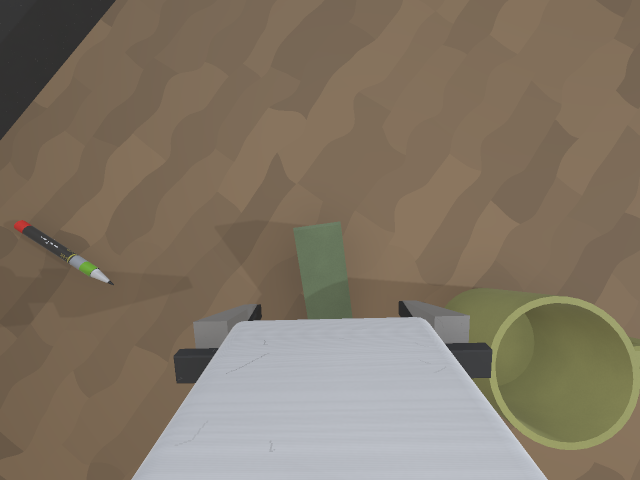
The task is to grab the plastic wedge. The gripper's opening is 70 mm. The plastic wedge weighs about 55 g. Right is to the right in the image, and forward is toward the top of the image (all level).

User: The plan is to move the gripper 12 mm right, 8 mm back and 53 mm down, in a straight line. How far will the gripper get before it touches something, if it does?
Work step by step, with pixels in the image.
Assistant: Path of the gripper's tip: [329, 308] to [347, 311]
Height above the table: 82 mm to 29 mm
Nothing is in the way.
Answer: All the way

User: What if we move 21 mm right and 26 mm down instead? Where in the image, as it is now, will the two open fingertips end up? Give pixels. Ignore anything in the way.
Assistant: [305, 305] and [424, 302]

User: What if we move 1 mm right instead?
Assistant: [262, 310] and [399, 307]

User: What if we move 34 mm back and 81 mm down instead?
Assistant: [283, 343] and [376, 341]

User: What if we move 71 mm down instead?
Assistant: [281, 298] and [377, 295]

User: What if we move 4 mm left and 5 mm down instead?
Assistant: [256, 309] and [389, 306]

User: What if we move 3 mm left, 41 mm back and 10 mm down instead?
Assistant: [257, 387] and [389, 384]

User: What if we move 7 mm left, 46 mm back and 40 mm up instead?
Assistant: [218, 447] and [406, 445]

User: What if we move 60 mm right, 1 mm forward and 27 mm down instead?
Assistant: [372, 303] and [491, 300]
